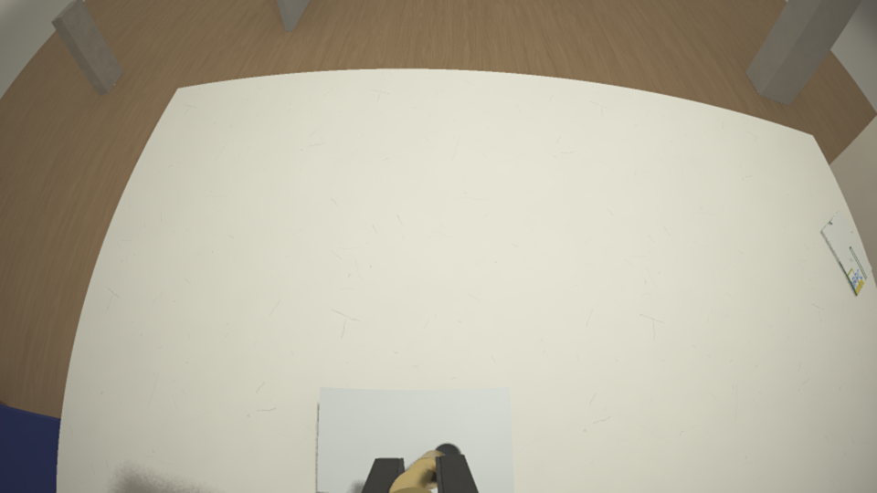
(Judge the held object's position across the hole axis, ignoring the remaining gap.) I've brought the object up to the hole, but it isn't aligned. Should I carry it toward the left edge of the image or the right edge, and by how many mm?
The right edge, 5.2 mm

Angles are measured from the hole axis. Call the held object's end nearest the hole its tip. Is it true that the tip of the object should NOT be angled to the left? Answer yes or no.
no

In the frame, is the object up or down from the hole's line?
It's down from the line in the frame.

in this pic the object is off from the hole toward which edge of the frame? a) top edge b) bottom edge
b

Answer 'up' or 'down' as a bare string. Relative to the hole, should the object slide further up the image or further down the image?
up
